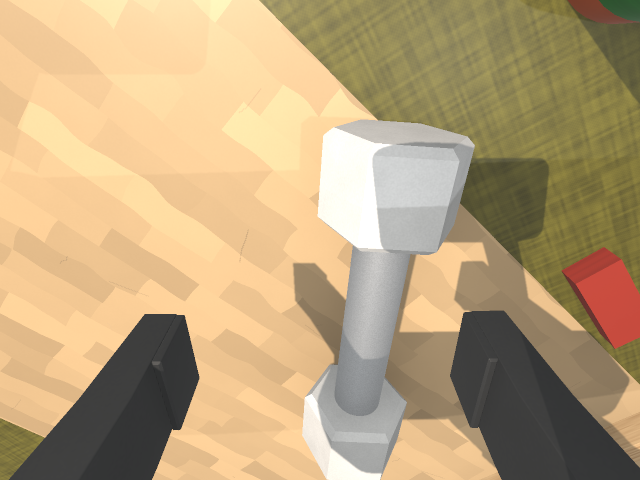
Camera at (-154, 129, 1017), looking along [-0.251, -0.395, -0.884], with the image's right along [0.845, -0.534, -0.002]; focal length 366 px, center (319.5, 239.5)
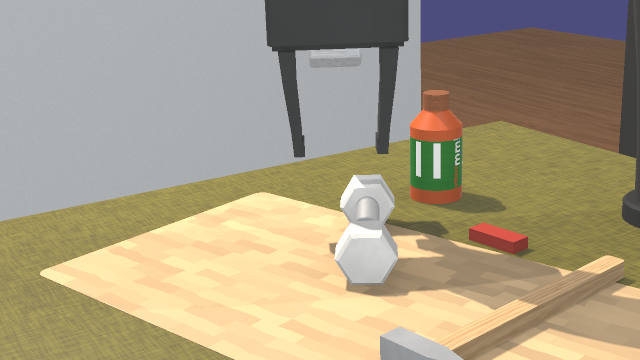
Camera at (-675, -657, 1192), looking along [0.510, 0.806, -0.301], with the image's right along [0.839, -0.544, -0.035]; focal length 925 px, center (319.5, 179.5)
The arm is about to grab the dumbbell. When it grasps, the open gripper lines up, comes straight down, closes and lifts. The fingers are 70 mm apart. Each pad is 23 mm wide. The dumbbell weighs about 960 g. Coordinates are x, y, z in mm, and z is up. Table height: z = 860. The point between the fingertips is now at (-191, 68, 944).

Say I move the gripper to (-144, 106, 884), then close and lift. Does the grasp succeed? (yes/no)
no

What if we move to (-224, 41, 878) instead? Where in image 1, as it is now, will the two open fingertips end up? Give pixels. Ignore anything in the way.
(221, 310) and (367, 308)

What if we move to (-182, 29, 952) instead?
(299, 442) and (546, 440)

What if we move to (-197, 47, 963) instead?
(206, 464) and (488, 462)

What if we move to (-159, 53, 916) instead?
(322, 276) and (535, 274)

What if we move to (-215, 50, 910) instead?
(203, 337) and (385, 335)
